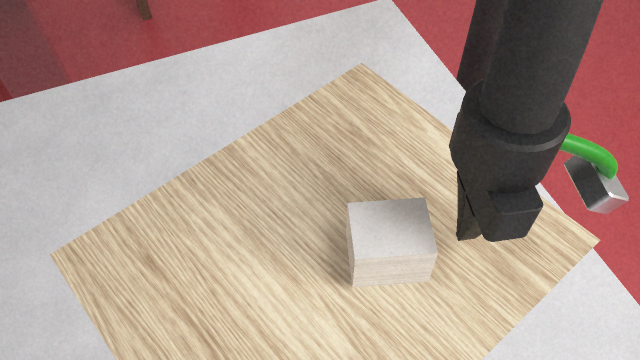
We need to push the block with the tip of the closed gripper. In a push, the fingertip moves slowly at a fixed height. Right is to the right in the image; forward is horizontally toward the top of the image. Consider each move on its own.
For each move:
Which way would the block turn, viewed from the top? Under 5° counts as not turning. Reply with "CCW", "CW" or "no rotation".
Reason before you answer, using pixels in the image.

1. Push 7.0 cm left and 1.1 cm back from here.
Center of mass: (388, 242)
Path: (465, 237) to (391, 247)
Looking along the push, its line passes 0.1 cm left of the center of mass.
That leaves almost no lever to turn it.
Answer: no rotation

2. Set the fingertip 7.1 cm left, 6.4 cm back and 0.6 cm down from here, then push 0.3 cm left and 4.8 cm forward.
Center of mass: (388, 242)
Path: (394, 304) to (387, 256)
The line of the push goes through the center of mass.
That leaves almost no lever to turn it.
Answer: no rotation

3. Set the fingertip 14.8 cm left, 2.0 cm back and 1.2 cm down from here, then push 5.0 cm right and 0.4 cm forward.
Center of mass: (388, 242)
Path: (308, 263) to (361, 259)
Looking along the push, its line passes 0.4 cm right of the center of mass.
That leaves almost no lever to turn it.
Answer: no rotation

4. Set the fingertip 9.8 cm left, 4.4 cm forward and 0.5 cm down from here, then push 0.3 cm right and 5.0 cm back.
Center of mass: (388, 242)
Path: (358, 202) to (364, 246)
Looking along the push, its line passes 2.1 cm right of the center of mass.
Pushing on the right turns it counterclockwise.
Answer: CCW

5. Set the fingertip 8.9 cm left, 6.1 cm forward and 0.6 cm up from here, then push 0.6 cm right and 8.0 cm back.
Center of mass: (388, 242)
Path: (367, 181) to (379, 252)
Looking along the push, its line passes 1.0 cm right of the center of mass.
Pushing on the right turns it counterclockwise.
Answer: CCW

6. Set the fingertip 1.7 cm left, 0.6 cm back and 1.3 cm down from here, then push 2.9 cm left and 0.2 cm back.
Center of mass: (388, 242)
Path: (446, 249) to (415, 251)
The line of the push goes through the center of mass.
That leaves almost no lever to turn it.
Answer: no rotation
